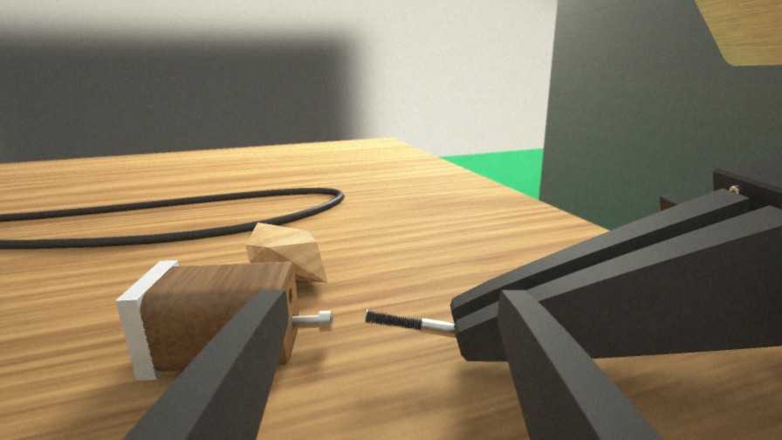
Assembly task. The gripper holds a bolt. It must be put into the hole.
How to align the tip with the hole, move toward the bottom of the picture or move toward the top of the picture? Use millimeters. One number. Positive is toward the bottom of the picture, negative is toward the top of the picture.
-8
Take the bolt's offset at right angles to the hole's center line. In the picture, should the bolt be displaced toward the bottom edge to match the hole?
No
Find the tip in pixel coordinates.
(366, 316)
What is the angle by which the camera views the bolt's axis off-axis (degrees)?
85 degrees
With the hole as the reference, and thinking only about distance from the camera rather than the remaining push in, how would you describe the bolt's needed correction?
Further from the camera
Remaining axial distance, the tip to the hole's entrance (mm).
28 mm
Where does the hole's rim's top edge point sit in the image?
(290, 287)
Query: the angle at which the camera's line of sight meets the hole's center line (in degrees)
78 degrees
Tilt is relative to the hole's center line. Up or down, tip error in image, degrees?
Up 11°
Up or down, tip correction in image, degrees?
Down 11°
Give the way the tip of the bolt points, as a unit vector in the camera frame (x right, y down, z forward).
[-0.99, -0.15, 0.06]
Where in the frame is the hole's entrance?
(290, 296)
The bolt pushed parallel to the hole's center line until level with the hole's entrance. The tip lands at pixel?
(285, 319)
